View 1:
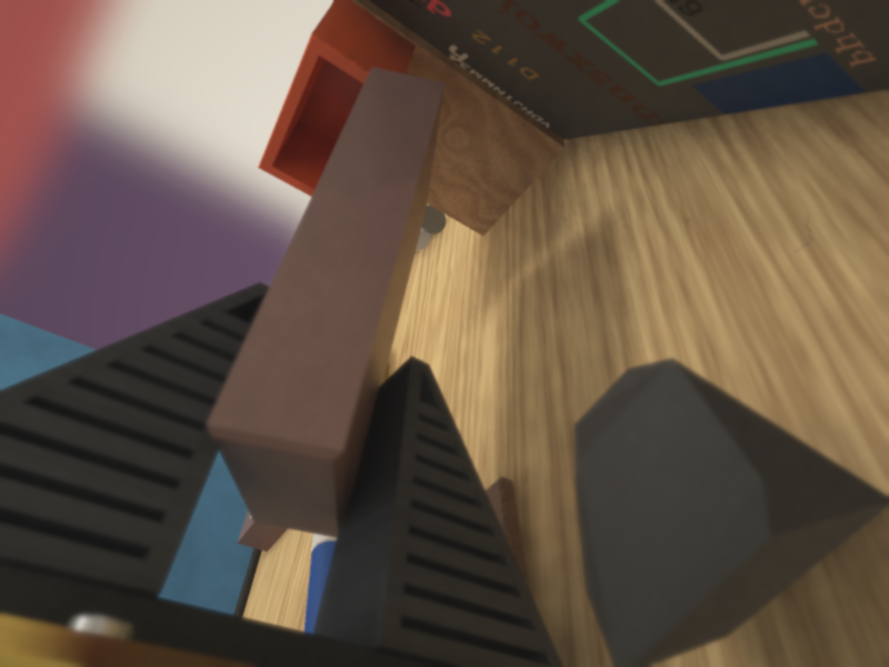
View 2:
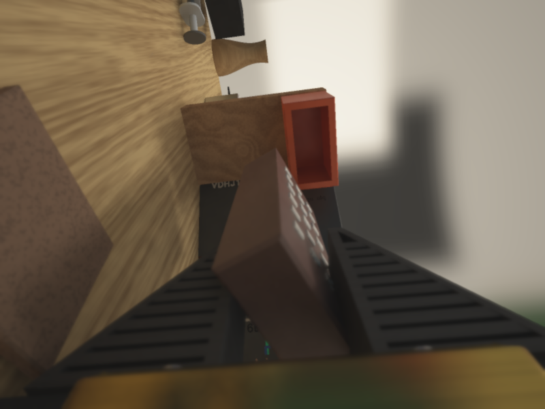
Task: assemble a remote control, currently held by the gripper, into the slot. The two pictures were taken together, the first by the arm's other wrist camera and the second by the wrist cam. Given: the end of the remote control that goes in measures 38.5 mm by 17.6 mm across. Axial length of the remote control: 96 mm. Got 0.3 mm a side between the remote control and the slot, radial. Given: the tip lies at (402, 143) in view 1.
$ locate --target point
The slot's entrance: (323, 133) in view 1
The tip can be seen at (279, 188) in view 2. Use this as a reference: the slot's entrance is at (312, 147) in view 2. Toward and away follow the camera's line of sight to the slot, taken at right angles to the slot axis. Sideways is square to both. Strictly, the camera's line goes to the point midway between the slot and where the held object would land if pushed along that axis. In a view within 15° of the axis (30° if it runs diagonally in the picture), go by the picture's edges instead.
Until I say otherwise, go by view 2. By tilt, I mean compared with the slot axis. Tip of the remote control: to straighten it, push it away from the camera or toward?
Toward
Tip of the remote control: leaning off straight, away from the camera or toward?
Away
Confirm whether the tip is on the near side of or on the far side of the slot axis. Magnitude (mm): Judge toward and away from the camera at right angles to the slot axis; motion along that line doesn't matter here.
13.8 mm to the far side
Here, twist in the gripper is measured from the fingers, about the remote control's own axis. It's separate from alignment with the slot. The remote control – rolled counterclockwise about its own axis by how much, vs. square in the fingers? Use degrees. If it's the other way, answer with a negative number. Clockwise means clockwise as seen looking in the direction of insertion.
25
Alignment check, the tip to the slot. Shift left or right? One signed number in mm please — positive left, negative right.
-21.1
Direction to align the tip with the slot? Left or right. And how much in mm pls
21.1 mm right
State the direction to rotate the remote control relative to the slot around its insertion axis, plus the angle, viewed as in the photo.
clockwise, 23°
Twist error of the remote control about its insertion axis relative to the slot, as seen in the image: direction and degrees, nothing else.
counterclockwise 23°
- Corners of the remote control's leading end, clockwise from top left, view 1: (376, 70), (440, 83), (423, 203), (371, 192)
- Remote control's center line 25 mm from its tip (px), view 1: (383, 203)
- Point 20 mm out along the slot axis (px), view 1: (303, 171)
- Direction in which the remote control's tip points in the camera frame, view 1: [0.14, -0.79, 0.60]
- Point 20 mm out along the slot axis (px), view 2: (317, 158)
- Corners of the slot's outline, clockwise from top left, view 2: (291, 110), (328, 105), (331, 180), (298, 184)
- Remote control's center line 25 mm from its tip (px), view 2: (281, 206)
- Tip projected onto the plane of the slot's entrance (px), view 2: (279, 181)
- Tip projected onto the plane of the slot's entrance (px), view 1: (408, 124)
